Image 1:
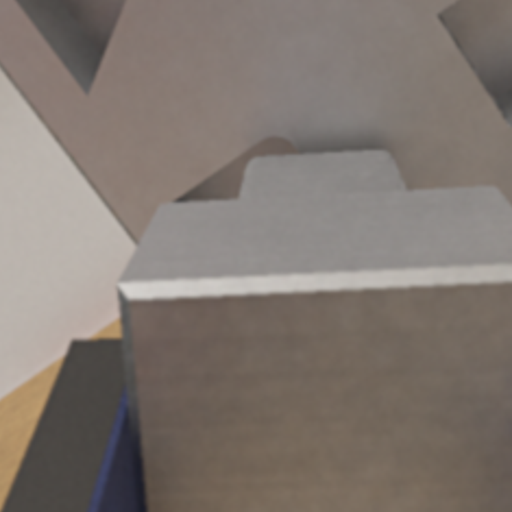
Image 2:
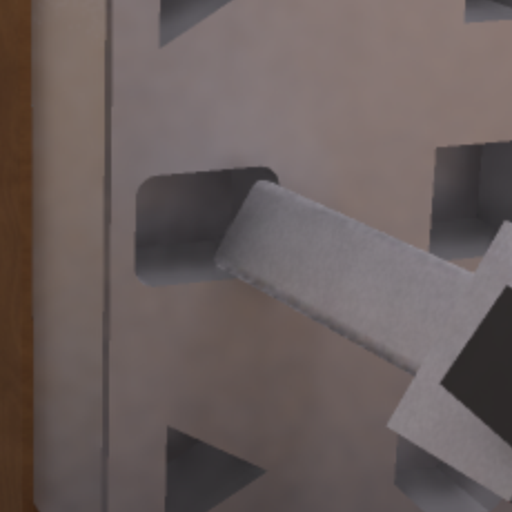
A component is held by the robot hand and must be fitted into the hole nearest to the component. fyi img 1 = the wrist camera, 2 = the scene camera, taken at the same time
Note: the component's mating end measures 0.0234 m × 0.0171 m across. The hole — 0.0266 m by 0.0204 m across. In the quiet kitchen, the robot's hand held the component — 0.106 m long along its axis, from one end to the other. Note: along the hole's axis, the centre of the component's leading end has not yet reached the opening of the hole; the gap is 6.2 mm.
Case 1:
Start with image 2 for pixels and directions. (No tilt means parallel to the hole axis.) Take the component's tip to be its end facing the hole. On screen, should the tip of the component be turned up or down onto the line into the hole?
up
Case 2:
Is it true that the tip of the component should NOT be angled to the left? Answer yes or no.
yes
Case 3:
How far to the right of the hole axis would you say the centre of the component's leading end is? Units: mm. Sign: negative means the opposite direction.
+12.4
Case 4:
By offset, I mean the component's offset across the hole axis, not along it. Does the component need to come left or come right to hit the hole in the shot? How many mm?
Left, 12.4 mm
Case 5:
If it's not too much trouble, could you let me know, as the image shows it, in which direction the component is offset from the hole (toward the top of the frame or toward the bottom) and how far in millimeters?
Toward the bottom of the frame, 2.8 mm
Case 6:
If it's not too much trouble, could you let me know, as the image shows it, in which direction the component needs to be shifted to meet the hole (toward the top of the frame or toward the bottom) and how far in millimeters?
Toward the top of the frame, 2.8 mm
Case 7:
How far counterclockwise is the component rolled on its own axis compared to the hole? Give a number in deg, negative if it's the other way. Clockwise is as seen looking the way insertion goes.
-32
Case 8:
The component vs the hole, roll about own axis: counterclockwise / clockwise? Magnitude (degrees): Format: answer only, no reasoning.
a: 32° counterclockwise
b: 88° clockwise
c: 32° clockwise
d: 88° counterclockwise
c
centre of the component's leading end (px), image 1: [321, 206]
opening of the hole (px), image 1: [250, 221]
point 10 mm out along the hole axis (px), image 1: [245, 240]
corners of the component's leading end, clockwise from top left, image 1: [245, 157], [393, 149], [396, 255], [251, 262]
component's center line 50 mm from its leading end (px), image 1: [327, 289]
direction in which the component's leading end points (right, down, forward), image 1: [0.07, -0.29, 0.95]
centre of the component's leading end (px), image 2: [285, 247]
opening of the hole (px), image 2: [207, 226]
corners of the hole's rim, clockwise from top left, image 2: [135, 177], [280, 164], [275, 274], [134, 288]
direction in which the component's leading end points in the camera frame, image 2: [-0.31, -0.30, 0.90]
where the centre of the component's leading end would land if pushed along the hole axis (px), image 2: [272, 237]
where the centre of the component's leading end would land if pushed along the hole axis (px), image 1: [322, 196]
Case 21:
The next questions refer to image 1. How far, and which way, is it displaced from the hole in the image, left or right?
11.0 mm right
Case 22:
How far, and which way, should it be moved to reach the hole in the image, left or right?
11.0 mm left
